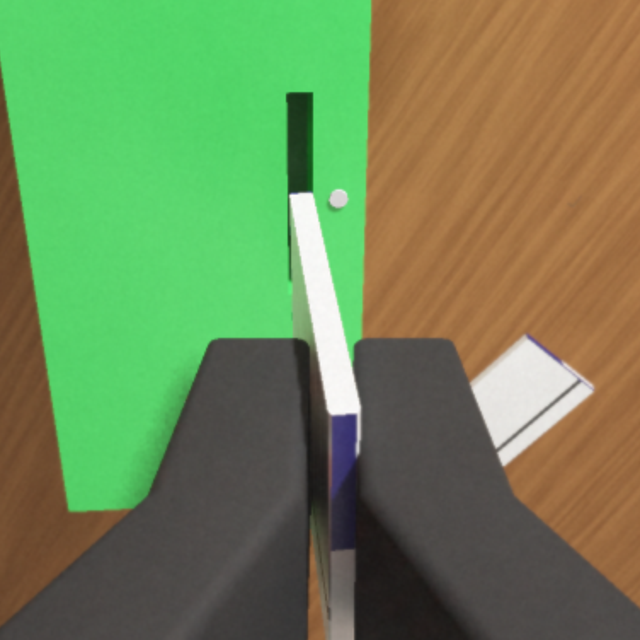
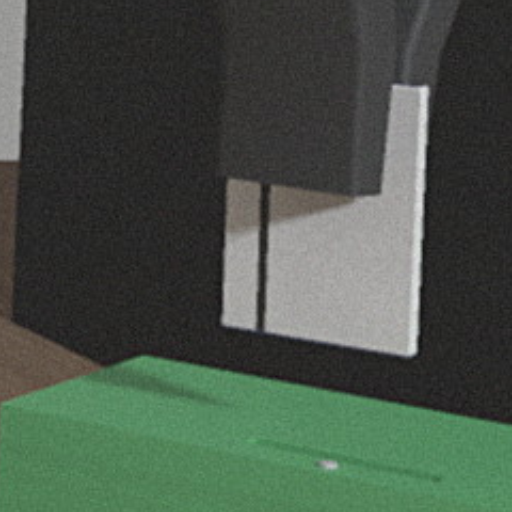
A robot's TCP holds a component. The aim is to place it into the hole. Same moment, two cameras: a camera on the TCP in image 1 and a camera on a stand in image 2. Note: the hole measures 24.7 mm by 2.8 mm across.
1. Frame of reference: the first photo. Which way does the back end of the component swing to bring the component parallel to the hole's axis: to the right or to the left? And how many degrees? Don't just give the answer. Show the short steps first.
Leading end at [302, 299]
30 mm back along its center line: [339, 524]
If it were straight, that would be at [322, 523]
The difference has a component of 17.0 px to the right
At about 13.81 px/mm, that's 17.0 / 13.81 = 1.2 mm
Its back end leans asin(1.2 / 30) = 2° that way, so its leading end points to the left
=> Left, 2°
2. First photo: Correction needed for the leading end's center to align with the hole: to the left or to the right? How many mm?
Right, 0.8 mm
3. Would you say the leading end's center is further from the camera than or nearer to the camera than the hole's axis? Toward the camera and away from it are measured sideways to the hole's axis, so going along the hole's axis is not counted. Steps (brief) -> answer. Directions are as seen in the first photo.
The first photo: leading end at [302, 299], hole at [300, 198]
The second photo: leading end at [317, 341], hole at [343, 459]
Let g be the gap along the axis, d the offset away from the first photo's camera, and s the offset to the right in the first photo
s ≈ -0.8 mm
In the first photo it looks 10.0 mm out along the axis: 0.45 g + 0.89 d + 0.01 s = 10.0
In the second photo it looks 13.6 mm out along the axis: 0.97 g + 0.08 d - 0.25 s = 13.6
Solving: g = 13.4 mm, d = 4.4 mm
=> Further
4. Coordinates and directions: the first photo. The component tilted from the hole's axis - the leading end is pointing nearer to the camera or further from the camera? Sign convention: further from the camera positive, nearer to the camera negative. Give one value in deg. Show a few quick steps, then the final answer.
If it were straight, the component would be seen about 33° from end-on
It's seen about 33° from end-on
Its back end leans 33 - 33 = 0°
=> 0
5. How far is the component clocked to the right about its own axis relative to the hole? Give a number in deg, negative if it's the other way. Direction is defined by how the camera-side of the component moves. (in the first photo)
0
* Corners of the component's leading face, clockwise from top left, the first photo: [289, 192], [311, 191], [313, 395], [293, 396]
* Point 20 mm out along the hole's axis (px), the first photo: [310, 296]
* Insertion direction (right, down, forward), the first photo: [-0.08, -0.46, 0.89]
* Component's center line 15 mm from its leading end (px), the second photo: [321, 218]
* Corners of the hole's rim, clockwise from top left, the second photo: [244, 441], [254, 437], [446, 477], [436, 482]
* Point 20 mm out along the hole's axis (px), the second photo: [353, 294]
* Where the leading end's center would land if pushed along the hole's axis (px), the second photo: [310, 451]
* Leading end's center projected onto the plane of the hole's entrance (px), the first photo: [296, 234]
